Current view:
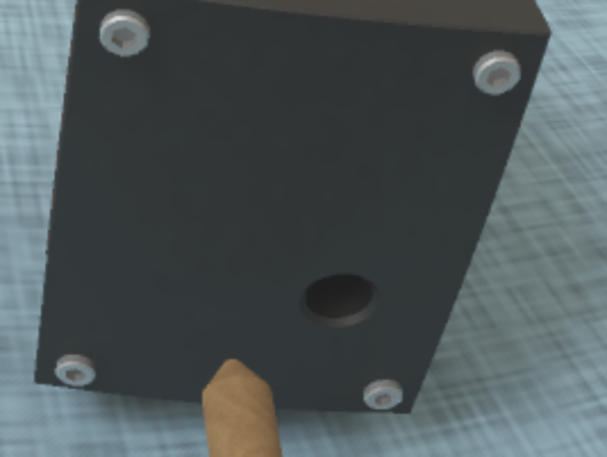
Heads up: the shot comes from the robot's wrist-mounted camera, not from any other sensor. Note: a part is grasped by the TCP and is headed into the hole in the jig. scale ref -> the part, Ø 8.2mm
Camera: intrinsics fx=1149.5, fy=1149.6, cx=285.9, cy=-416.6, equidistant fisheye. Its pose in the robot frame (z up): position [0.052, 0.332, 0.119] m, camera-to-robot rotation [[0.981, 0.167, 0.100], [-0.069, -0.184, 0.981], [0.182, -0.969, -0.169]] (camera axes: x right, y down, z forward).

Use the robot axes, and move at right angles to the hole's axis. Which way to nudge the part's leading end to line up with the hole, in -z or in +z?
+z
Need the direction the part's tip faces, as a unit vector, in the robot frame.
[-0.09, 0.99, 0.06]
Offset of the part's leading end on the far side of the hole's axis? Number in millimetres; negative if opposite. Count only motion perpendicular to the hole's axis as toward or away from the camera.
-1.1
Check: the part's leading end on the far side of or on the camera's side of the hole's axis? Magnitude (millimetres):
camera's side, 1.1 mm
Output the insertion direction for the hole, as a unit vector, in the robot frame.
[0.00, 1.00, 0.00]
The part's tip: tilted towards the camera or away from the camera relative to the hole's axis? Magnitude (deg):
towards, 5°
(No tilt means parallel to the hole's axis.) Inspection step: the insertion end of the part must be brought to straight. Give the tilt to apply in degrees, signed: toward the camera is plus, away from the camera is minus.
-5°
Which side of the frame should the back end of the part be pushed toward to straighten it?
Left
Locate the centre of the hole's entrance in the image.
[339, 301]
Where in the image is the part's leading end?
[232, 363]
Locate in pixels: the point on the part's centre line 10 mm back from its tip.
[241, 428]
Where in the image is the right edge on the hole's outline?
[373, 297]
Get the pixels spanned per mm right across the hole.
7.8
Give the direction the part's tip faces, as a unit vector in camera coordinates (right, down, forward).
[-0.14, -0.26, 0.96]
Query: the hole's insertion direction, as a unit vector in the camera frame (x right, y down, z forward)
[-0.07, -0.18, 0.98]
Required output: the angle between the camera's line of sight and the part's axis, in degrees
54°
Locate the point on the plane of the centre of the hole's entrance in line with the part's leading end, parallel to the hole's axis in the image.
[229, 305]
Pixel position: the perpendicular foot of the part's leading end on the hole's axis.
[348, 359]
